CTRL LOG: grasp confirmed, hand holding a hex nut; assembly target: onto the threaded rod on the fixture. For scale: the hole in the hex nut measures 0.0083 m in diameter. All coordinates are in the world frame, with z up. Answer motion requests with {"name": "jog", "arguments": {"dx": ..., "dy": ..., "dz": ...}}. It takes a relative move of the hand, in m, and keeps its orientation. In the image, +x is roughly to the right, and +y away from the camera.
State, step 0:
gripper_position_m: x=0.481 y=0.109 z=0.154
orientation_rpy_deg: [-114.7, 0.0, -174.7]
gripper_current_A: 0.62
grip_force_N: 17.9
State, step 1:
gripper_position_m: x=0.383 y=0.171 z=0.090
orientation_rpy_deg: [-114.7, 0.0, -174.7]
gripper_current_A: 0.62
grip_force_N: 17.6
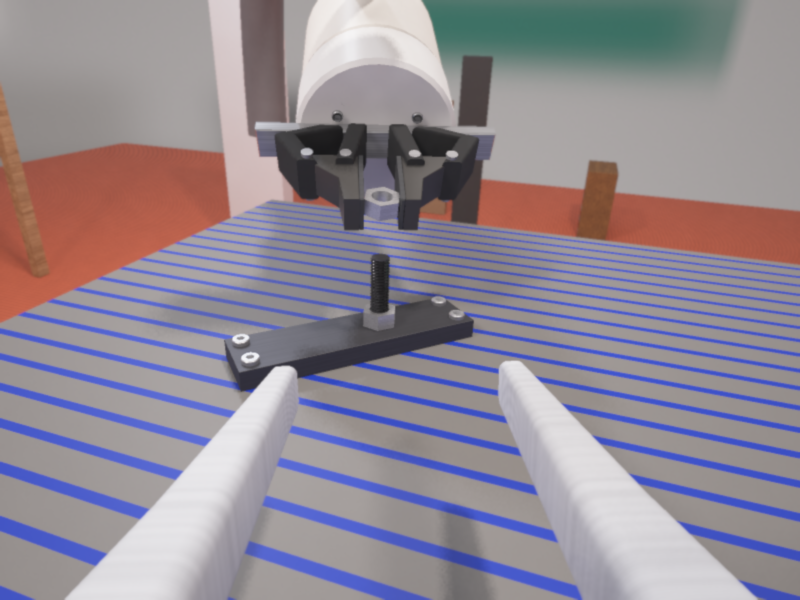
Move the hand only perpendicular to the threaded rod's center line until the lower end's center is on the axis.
{"name": "jog", "arguments": {"dx": 0.000, "dy": 0.000, "dz": 0.000}}
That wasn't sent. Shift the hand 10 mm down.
{"name": "jog", "arguments": {"dx": 0.000, "dy": 0.000, "dz": -0.010}}
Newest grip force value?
17.6 N
